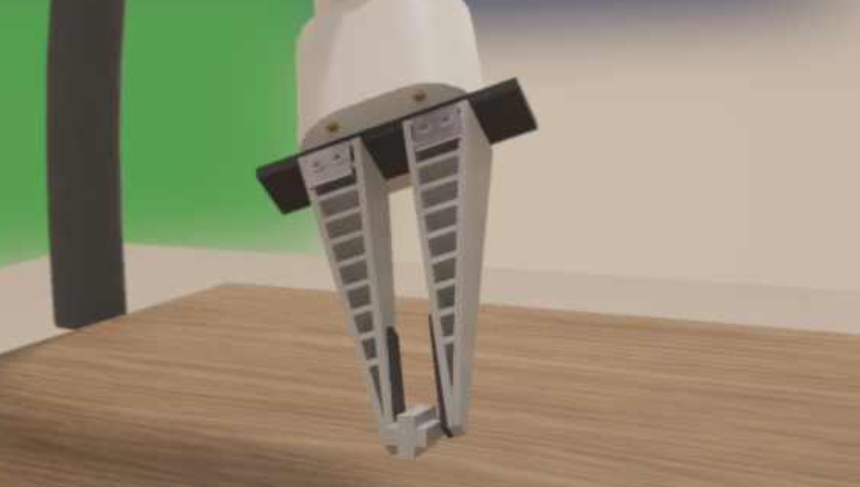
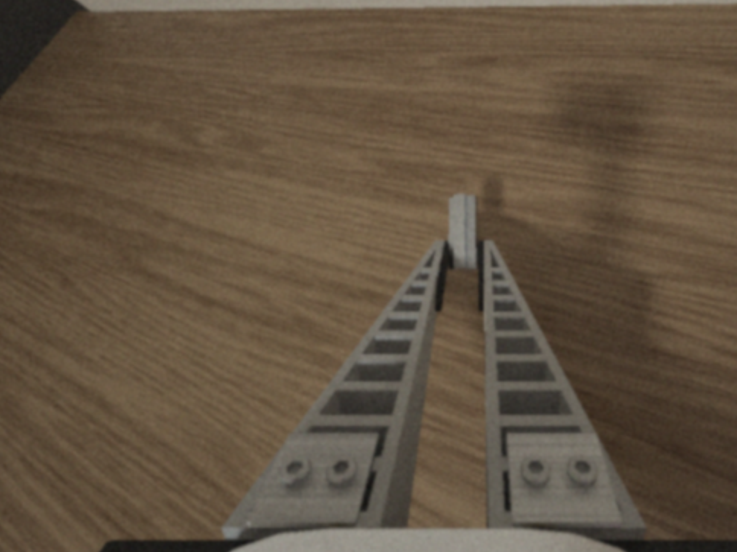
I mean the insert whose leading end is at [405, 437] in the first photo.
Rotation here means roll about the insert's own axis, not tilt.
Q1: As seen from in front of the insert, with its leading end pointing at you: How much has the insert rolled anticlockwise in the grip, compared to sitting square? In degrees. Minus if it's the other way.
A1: -17.1
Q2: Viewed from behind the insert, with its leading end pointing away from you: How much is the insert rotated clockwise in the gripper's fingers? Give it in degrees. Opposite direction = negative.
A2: -17.1
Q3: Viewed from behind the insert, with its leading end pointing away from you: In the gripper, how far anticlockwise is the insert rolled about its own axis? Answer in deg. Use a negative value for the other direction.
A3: 17.1
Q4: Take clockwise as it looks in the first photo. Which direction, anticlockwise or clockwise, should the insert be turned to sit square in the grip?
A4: Anticlockwise
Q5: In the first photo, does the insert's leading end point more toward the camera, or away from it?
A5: Toward
